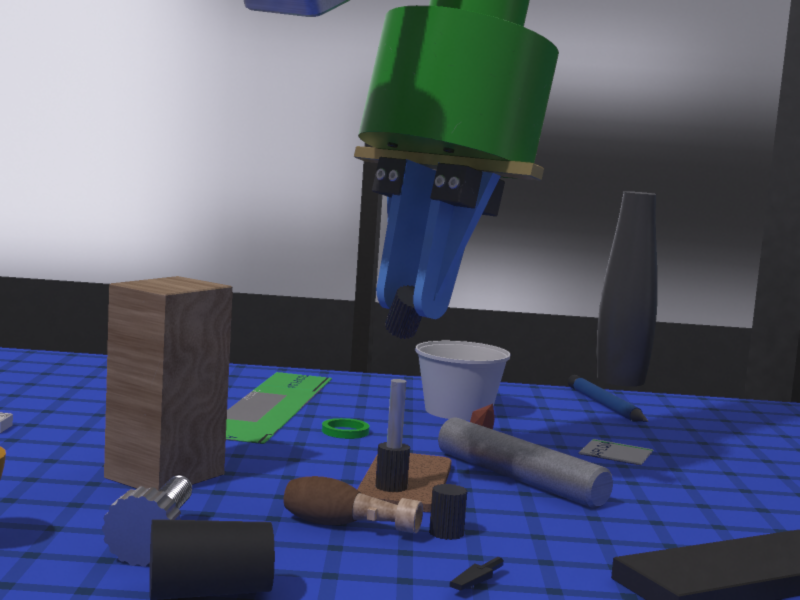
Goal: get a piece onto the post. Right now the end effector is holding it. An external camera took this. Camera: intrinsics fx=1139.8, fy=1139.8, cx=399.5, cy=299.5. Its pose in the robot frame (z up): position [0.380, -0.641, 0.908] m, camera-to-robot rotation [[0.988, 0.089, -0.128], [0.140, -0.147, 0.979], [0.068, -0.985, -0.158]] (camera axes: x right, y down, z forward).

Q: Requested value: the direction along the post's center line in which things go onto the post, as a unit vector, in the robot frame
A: [0.00, 0.00, -1.00]
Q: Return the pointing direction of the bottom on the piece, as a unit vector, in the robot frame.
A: [-0.29, 0.47, -0.83]
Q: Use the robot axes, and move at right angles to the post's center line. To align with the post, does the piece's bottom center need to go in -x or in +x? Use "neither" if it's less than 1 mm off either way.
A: +x
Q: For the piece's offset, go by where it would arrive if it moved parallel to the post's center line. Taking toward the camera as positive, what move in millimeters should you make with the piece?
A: 5.4 mm
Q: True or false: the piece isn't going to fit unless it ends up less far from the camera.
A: True
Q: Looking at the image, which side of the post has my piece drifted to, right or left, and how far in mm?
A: Left, 0.9 mm
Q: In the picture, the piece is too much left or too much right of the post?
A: Too much left
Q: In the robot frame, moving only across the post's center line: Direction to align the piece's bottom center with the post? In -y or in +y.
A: -y
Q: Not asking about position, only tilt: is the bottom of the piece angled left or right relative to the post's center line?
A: Left
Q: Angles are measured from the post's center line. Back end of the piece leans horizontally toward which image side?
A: Right
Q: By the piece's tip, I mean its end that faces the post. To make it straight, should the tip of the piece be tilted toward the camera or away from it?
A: The tip should be tilted 31° toward the camera.
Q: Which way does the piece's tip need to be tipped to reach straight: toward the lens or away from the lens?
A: Toward the lens, by 31°.
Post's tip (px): (398, 380)
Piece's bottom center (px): (400, 327)
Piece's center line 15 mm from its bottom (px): (409, 304)
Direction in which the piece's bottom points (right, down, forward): [-0.27, 0.73, 0.63]
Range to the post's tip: 53.8 cm
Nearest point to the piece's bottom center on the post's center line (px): (402, 329)
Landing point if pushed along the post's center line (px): (397, 378)
